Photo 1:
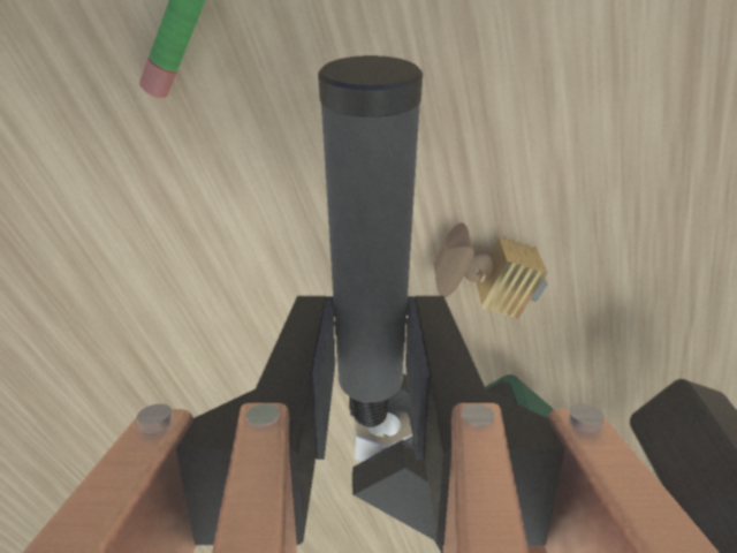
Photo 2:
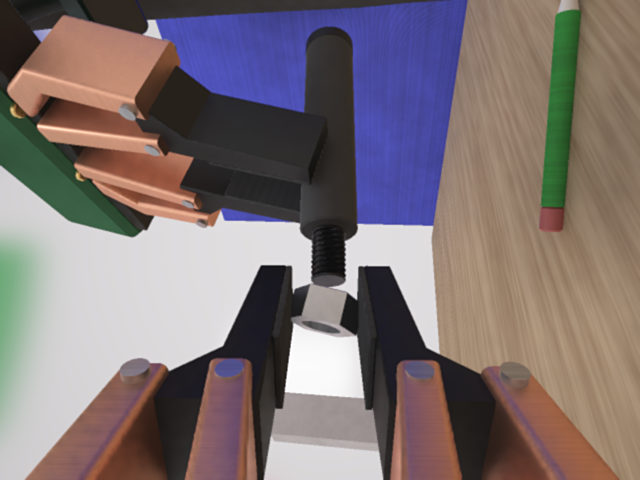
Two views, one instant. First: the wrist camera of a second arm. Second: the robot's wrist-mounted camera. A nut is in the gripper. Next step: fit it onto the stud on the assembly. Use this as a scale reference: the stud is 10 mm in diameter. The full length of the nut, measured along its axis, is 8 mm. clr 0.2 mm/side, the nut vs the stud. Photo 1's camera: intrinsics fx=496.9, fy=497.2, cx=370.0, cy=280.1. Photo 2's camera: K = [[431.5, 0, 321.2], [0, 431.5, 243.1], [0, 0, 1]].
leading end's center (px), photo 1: (382,423)
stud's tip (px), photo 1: (370,413)
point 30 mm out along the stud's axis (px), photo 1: (370,470)
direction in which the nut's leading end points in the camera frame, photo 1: [0.04, -0.90, -0.43]
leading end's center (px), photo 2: (328,296)
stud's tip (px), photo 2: (328,281)
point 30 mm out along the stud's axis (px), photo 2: (328,396)
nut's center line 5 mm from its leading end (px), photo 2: (324,314)
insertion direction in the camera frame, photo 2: [0.01, -0.90, 0.44]
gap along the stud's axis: 5.5 mm
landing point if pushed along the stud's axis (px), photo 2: (328,276)
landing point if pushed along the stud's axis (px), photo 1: (383,412)

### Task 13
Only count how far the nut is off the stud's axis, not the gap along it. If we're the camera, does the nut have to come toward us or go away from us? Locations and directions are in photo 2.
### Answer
away from us

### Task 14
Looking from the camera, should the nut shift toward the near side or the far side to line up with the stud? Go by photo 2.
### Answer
Far side

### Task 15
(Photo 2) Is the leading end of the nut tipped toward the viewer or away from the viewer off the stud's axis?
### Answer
toward

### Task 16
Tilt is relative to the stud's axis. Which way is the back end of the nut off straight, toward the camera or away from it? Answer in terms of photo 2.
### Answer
Away from the camera, by 3°.

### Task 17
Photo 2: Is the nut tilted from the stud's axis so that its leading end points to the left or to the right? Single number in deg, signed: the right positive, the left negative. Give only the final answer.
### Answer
14

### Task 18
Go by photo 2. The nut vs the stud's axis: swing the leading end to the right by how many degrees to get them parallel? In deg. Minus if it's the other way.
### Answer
-14
